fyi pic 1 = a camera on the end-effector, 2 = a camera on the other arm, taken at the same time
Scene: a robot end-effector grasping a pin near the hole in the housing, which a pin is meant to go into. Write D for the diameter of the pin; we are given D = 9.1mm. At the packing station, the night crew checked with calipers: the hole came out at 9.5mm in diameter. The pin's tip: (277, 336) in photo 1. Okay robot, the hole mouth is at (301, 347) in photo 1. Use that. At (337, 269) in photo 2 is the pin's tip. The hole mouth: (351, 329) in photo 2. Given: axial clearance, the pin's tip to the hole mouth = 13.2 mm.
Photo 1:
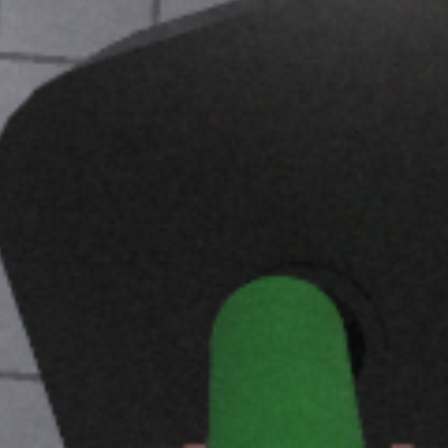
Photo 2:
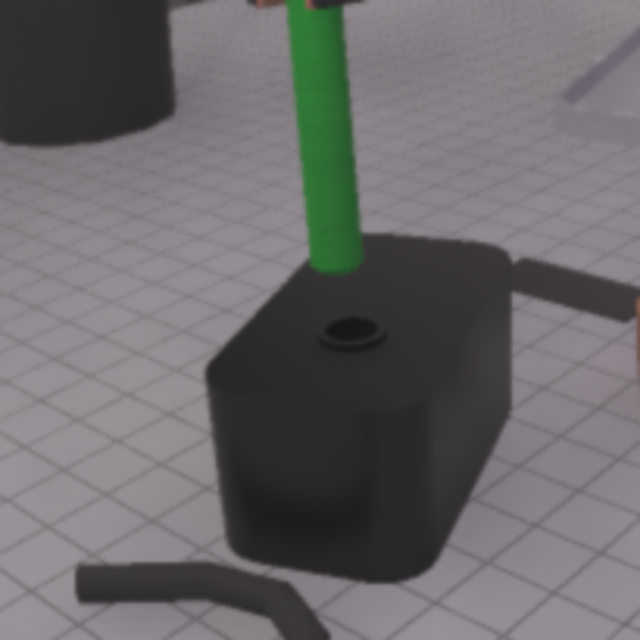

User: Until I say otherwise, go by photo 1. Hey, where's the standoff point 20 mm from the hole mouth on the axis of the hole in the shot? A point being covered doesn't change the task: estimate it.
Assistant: (282, 411)

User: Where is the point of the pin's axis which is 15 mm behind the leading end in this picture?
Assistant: (282, 401)

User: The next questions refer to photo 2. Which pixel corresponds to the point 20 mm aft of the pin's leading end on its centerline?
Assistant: (327, 155)

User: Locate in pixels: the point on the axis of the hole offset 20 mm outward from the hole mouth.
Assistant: (345, 224)

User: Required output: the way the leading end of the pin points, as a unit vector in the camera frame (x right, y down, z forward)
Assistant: [0.07, 0.93, 0.36]

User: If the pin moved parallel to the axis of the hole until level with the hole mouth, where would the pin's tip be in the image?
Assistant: (342, 337)

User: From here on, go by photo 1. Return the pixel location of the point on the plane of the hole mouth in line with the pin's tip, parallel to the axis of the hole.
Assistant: (290, 299)

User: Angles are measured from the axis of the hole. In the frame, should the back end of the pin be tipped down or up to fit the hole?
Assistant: up

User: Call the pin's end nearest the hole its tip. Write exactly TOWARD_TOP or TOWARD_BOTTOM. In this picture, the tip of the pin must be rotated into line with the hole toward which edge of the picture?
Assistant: TOWARD_BOTTOM

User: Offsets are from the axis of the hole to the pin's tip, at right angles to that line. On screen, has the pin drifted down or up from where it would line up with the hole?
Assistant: Up

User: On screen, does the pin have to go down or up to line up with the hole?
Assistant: Down

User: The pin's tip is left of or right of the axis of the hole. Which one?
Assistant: Left

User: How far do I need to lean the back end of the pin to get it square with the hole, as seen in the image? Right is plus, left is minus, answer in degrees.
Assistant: -5.3°

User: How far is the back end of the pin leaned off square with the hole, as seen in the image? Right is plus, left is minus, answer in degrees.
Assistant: 5.3°
